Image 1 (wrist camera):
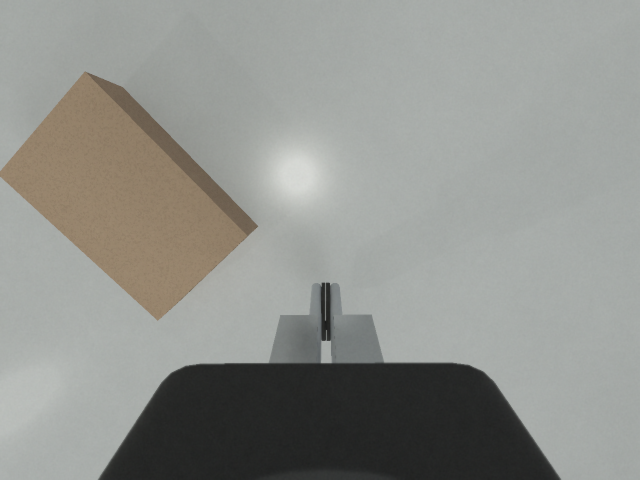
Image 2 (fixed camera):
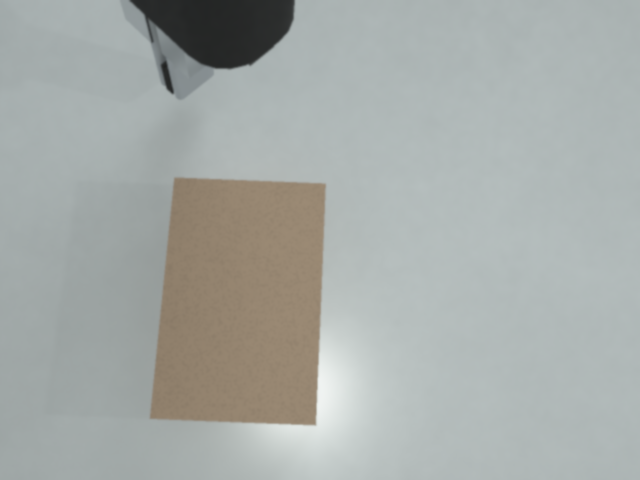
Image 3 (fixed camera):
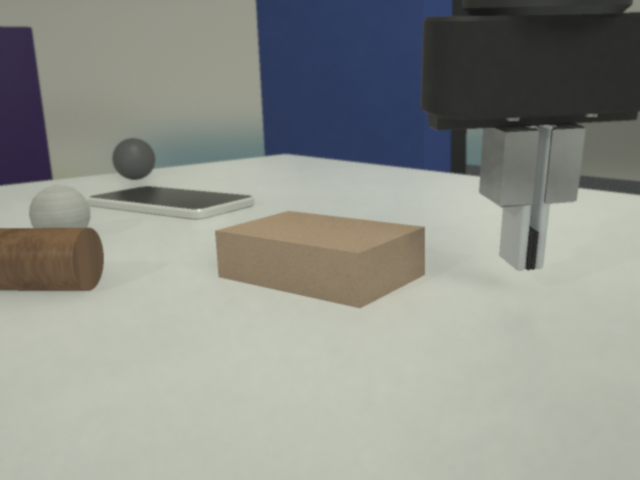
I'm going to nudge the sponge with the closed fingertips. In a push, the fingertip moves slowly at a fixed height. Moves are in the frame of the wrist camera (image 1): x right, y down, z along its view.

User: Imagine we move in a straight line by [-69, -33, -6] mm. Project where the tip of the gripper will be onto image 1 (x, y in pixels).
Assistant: [180, 234]

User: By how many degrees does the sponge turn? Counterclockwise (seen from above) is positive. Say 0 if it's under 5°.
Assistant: 0

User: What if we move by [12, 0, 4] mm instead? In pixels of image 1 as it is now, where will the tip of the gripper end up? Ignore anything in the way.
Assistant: [349, 299]
